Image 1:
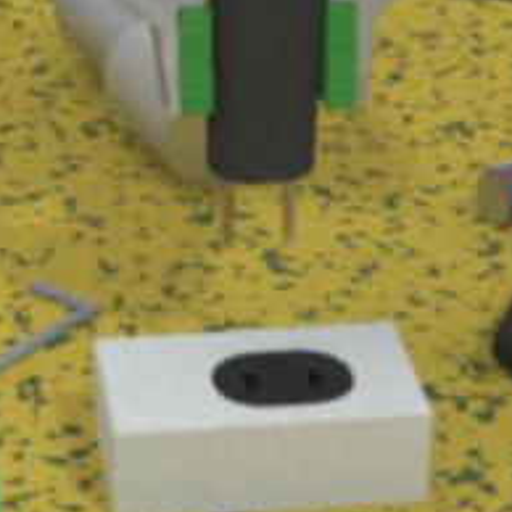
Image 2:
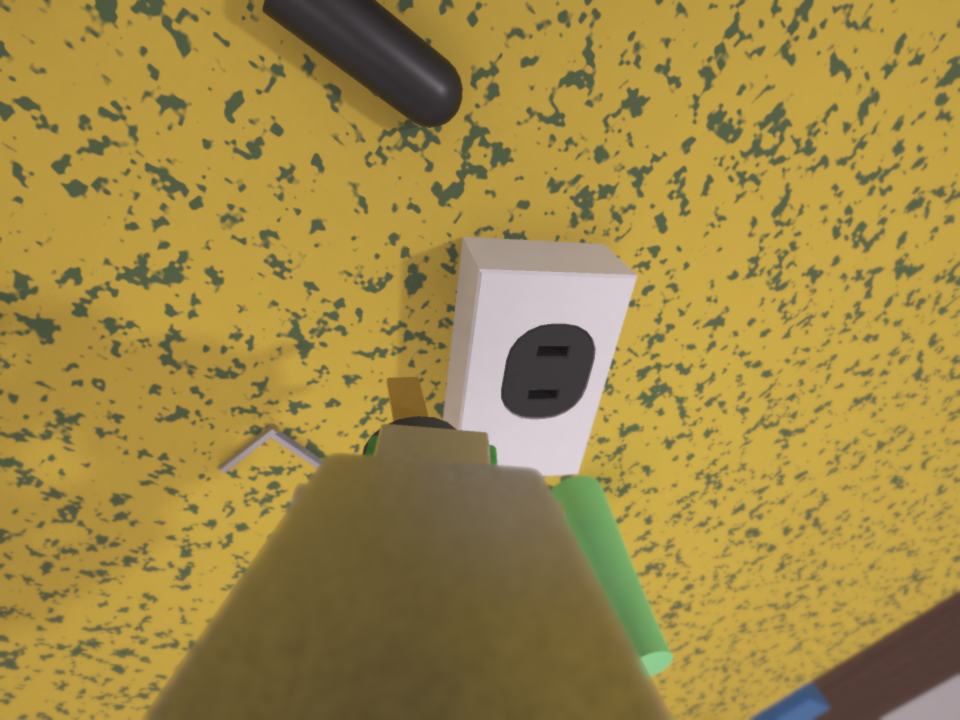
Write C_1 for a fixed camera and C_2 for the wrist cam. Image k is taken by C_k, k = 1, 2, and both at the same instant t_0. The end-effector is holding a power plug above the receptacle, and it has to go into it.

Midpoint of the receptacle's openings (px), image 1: (282, 377)
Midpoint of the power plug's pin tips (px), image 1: (257, 240)
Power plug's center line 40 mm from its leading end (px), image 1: (263, 59)
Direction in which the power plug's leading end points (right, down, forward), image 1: [-0.02, 0.80, 0.59]
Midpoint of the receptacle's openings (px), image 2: (548, 374)
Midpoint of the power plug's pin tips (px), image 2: (400, 404)
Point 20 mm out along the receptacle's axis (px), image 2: (576, 426)
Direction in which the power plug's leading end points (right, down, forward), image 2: [-0.24, -0.54, 0.81]
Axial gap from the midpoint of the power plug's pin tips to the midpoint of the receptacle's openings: 11.7 mm
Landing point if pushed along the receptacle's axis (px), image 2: (396, 373)
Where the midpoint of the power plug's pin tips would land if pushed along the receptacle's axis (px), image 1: (256, 291)
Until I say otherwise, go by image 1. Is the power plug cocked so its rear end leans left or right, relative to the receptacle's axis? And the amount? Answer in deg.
Right, 0.4°
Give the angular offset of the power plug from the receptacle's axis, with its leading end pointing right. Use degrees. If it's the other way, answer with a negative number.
-0.4
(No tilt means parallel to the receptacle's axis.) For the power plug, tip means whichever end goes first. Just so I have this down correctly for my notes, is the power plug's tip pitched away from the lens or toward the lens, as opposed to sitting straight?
Away
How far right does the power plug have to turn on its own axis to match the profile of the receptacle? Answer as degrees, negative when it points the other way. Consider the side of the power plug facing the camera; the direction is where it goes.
0.0
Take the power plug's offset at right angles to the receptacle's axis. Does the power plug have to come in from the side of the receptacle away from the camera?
Yes
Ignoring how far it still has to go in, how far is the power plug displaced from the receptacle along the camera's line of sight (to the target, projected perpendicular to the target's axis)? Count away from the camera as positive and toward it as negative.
+36.1 mm
